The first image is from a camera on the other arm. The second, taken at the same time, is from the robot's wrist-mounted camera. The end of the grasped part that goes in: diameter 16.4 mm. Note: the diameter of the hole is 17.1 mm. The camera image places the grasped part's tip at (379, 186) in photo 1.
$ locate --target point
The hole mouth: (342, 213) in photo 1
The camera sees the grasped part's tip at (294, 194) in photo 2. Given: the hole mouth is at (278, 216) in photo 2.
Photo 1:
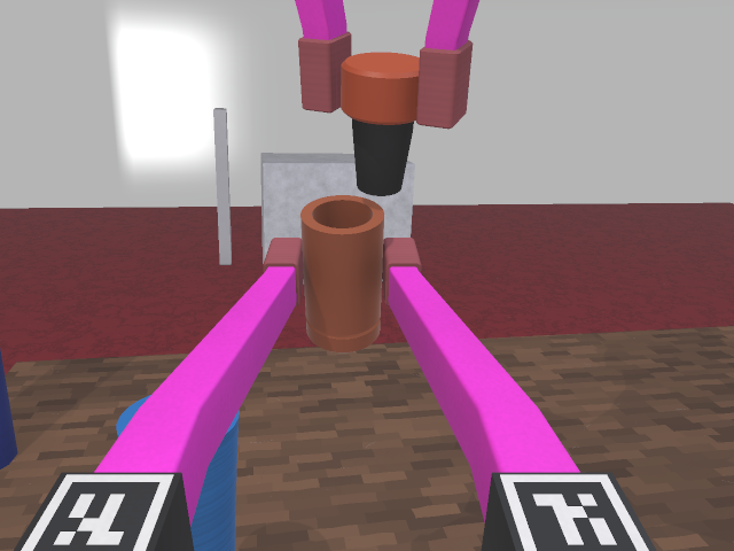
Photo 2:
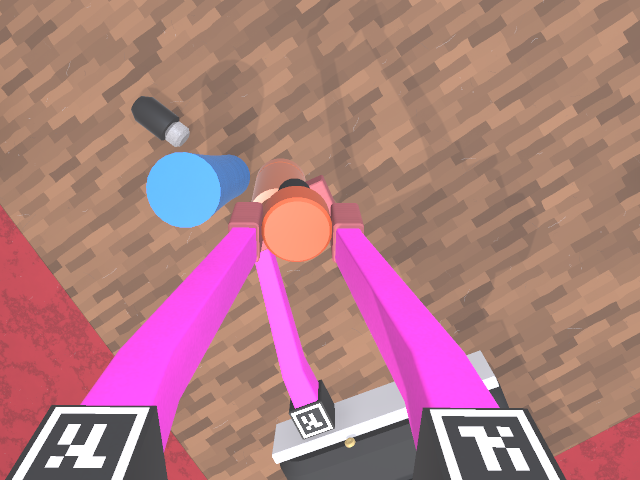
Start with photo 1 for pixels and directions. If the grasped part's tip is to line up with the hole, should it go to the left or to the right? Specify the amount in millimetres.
left, 10.3 mm
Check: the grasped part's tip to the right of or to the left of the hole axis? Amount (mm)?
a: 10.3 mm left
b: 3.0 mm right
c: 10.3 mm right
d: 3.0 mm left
c
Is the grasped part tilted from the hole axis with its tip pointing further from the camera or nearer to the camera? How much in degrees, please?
0°
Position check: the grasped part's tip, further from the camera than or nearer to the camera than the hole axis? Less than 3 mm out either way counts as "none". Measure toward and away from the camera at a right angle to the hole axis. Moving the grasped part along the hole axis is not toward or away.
further
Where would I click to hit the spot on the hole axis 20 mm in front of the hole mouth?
(342, 145)
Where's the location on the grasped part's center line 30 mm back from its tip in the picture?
(385, 80)
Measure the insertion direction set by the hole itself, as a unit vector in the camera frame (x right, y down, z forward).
[0.00, 0.84, 0.54]
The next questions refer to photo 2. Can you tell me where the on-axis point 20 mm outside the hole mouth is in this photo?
(277, 237)
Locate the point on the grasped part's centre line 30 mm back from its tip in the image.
(296, 226)
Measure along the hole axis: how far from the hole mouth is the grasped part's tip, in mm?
5.0 mm
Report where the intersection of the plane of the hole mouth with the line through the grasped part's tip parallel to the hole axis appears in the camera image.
(294, 189)
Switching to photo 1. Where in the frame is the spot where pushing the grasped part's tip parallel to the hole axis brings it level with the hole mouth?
(378, 201)
